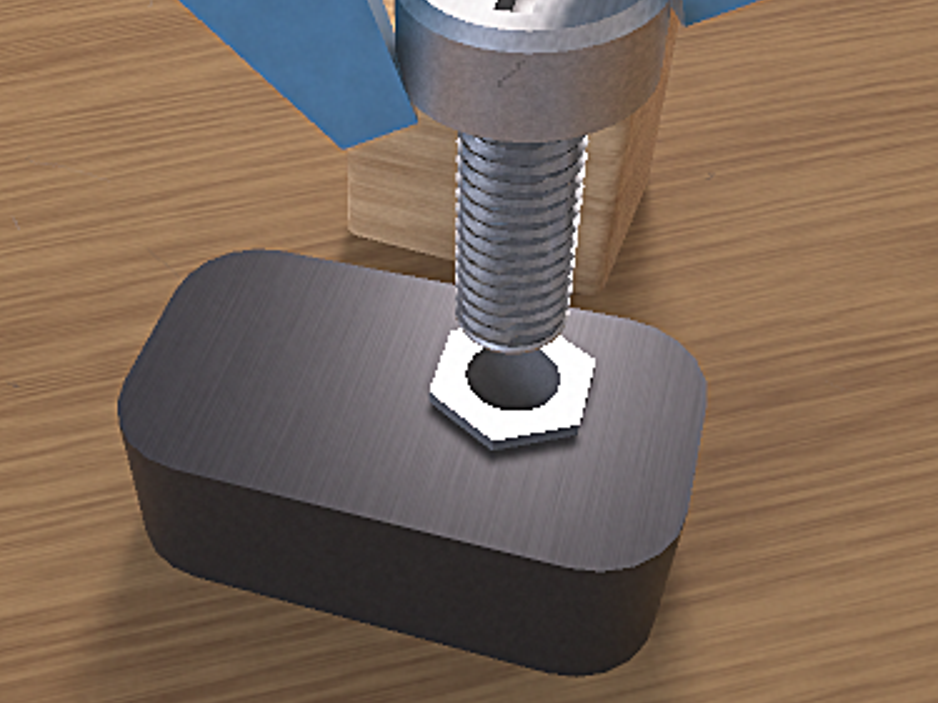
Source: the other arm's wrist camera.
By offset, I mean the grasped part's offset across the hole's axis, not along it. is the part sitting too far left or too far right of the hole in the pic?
too far left
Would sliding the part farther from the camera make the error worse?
No
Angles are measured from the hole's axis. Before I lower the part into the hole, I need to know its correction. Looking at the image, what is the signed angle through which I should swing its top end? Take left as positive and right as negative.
-2°
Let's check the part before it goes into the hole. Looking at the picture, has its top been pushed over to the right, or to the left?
Left
